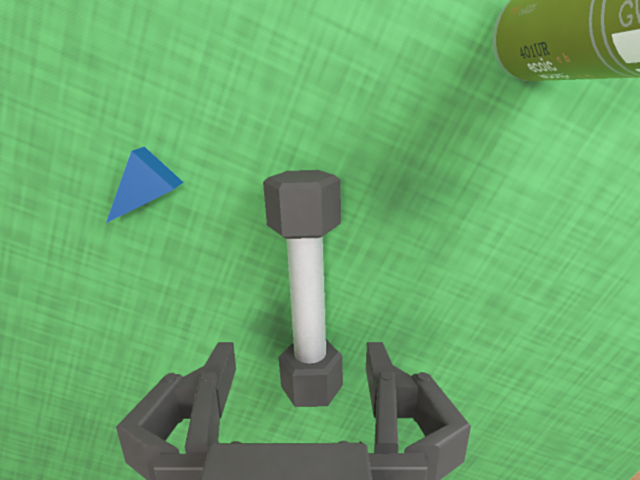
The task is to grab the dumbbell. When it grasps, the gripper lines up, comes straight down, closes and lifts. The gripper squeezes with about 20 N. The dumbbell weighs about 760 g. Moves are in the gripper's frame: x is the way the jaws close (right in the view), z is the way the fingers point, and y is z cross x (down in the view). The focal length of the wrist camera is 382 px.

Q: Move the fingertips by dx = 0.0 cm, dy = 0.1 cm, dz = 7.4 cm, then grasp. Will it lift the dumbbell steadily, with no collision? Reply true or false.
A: false

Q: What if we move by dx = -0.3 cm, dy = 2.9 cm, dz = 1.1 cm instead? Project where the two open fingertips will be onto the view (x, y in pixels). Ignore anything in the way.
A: (239, 387) and (356, 386)

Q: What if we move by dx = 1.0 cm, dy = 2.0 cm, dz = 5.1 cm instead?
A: (270, 329) and (371, 329)
